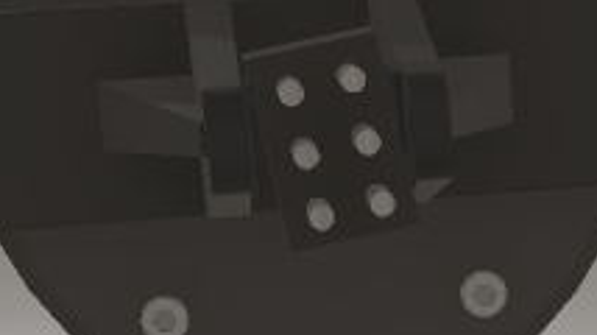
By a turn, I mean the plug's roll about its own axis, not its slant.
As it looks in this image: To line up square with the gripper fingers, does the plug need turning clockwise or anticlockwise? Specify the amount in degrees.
Clockwise, 9°
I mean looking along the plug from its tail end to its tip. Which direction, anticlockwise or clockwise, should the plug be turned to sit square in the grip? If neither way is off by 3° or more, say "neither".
Anticlockwise
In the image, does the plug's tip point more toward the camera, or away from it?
Toward
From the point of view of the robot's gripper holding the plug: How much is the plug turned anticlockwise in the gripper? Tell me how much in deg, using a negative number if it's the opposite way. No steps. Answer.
-9
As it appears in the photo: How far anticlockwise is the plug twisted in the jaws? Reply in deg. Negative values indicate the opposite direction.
9
